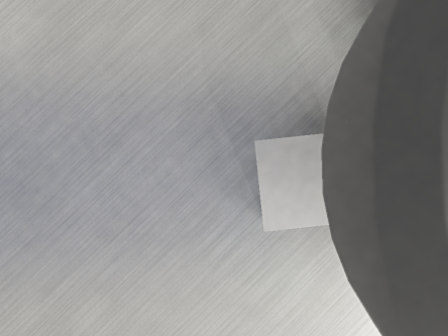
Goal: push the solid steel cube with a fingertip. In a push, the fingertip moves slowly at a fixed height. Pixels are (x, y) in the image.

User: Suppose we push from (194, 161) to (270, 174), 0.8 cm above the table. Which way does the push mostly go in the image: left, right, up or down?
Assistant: right

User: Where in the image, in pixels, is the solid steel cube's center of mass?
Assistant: (301, 180)

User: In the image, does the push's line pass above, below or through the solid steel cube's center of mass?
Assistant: Through it

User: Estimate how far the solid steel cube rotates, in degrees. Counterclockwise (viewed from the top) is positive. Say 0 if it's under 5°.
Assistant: 0
